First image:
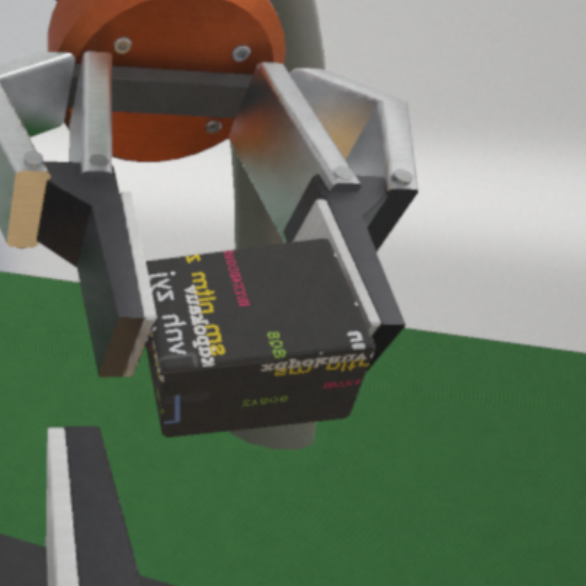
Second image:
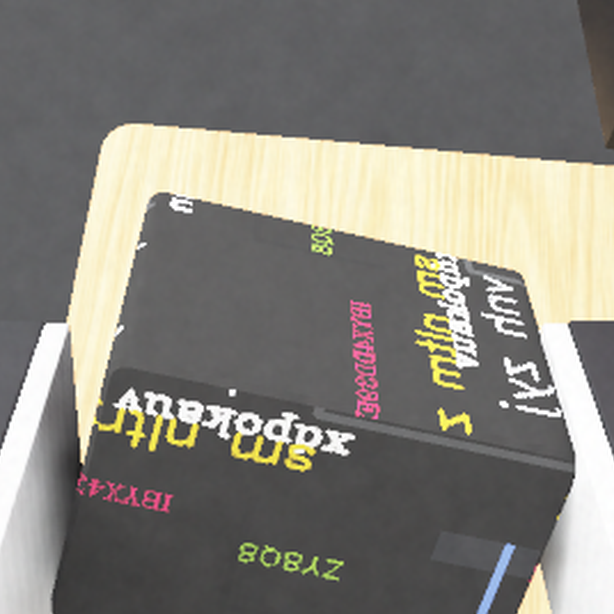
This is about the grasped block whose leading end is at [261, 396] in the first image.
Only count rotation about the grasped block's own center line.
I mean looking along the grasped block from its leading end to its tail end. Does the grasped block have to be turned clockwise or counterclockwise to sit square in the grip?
Clockwise
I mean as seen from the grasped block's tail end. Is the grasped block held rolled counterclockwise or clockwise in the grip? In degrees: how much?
Clockwise, 14.5°
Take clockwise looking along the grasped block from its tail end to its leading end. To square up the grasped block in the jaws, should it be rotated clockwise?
No
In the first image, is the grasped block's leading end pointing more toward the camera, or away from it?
Toward
